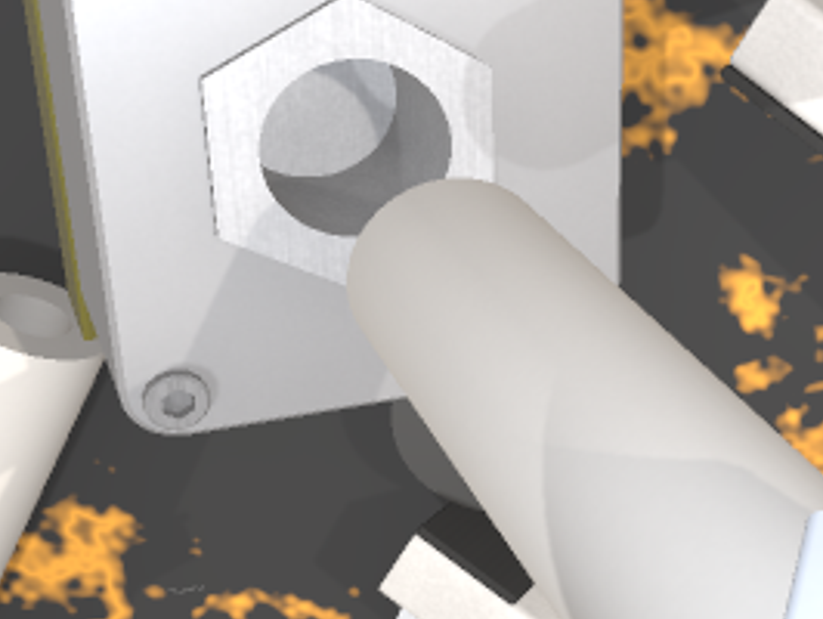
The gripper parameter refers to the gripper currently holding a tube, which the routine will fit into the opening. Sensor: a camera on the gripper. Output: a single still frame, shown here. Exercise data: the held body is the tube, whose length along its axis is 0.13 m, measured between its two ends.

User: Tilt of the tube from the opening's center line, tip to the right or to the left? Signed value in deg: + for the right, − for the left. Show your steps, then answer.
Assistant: Tip at [453, 275]
50 mm back along its center line: [655, 506]
If it were straight, that would be at [663, 510]
The difference has a component of 7.7 px to the left
At about 12.91 px/mm, that's 7.7 / 12.91 = 0.6 mm
Its back end leans asin(0.6 / 50) = 1° that way, so its tip points to the right
So: 1

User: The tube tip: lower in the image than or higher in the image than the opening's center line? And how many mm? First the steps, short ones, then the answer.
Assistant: Tip at [453, 275], opening at [358, 149]
Gap along the axis ≈ 30.1 mm
Pushed straight in, it lands at [370, 182]
Its miss has a component of 34.8 px toward the bottom of the picture
Scale that way ≈ 8.32 px/mm
Offset = 34.8 / 8.32 = 4.2 mm
So: 4.2 mm lower

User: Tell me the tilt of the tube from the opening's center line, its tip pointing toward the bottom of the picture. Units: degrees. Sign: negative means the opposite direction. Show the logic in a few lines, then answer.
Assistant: Tip at [453, 275]
50 mm back along its center line: [655, 506]
If it were straight, that would be at [663, 510]
The difference has a component of 5.9 px toward the top of the picture
At about 10.98 px/mm, that's 5.9 / 10.98 = 0.5 mm
Its back end leans asin(0.5 / 50) = 1° that way, so its tip points toward the bottom of the picture
So: 1

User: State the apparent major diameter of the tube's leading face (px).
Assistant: 210

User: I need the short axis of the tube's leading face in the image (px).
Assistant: 186

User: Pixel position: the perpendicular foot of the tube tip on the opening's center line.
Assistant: [441, 239]

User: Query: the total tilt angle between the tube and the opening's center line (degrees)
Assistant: 1
